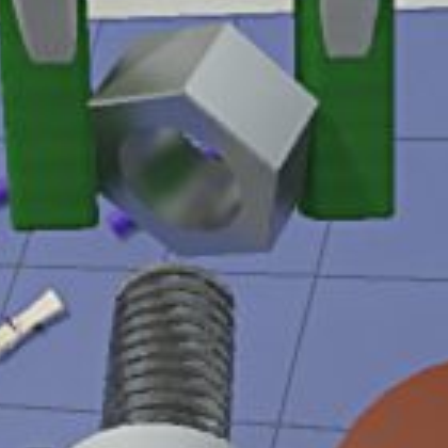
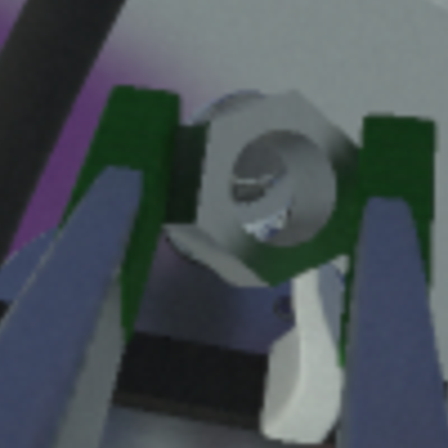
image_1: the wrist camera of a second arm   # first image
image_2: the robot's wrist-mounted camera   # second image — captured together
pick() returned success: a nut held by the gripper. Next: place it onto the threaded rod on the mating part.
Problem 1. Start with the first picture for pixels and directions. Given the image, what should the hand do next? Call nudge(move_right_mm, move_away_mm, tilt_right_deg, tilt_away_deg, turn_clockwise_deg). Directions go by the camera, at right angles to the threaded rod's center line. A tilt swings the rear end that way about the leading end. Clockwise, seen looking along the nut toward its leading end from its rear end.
nudge(0.5, 8.0, -21, 3, 0)
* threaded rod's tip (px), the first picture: (175, 301)
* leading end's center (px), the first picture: (179, 181)
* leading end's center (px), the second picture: (243, 190)
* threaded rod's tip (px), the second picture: (248, 136)
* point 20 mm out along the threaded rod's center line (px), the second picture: (262, 104)
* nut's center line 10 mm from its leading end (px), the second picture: (283, 187)
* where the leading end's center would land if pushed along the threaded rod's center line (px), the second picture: (238, 199)
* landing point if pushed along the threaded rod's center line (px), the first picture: (174, 242)
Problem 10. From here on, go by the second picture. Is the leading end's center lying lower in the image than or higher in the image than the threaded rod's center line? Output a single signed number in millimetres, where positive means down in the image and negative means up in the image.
7.9
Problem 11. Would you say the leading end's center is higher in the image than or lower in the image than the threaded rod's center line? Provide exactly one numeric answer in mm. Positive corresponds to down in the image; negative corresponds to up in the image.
7.9
